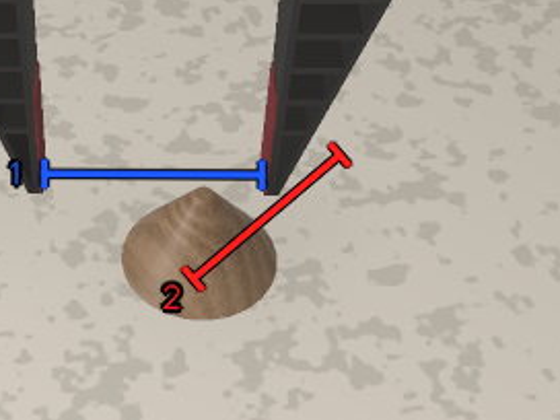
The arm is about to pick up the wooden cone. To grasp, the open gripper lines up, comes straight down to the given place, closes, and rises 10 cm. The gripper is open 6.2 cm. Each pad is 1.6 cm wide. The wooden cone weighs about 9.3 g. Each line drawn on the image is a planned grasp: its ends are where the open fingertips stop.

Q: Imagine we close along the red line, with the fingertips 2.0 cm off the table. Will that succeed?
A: No.
